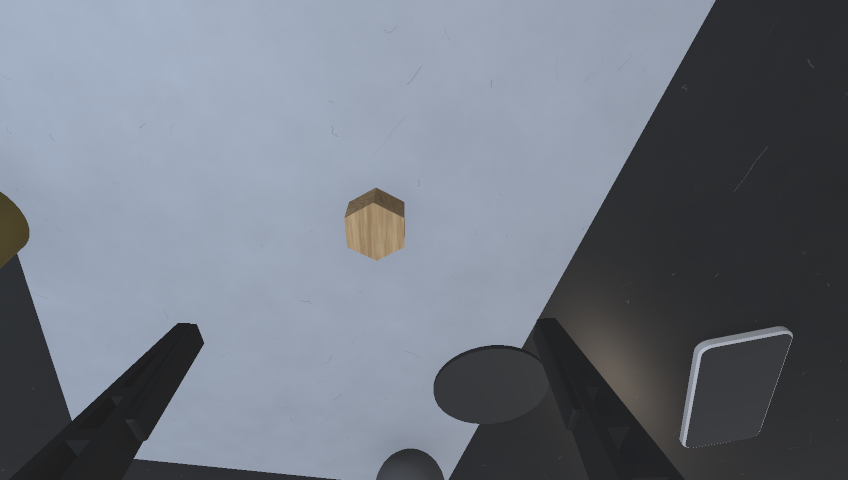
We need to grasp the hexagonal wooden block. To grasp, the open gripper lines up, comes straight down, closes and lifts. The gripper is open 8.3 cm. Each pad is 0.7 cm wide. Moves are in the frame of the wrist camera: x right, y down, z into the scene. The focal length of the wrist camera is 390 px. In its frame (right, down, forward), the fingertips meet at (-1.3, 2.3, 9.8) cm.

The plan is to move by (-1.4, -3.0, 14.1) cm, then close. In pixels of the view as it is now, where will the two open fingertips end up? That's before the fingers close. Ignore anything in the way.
(310, 228) and (447, 227)

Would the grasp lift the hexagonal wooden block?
Yes.
